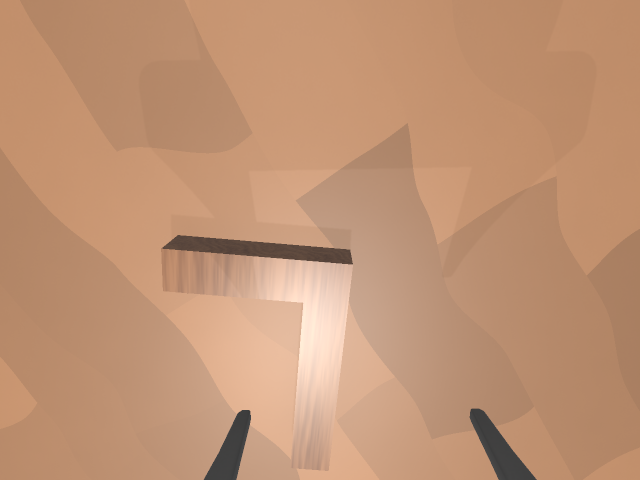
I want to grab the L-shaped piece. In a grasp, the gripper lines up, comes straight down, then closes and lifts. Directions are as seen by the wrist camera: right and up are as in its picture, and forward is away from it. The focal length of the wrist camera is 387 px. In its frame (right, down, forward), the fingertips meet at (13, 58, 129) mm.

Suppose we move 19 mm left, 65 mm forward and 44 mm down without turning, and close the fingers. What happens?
It's held firmly, and lifts cleanly.

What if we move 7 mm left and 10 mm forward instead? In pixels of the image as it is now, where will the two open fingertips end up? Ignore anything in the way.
(235, 402) and (439, 401)

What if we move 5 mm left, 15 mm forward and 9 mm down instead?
(243, 420) and (439, 419)

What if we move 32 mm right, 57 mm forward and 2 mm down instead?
(337, 365) and (489, 363)

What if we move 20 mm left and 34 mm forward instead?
(218, 379) and (392, 377)
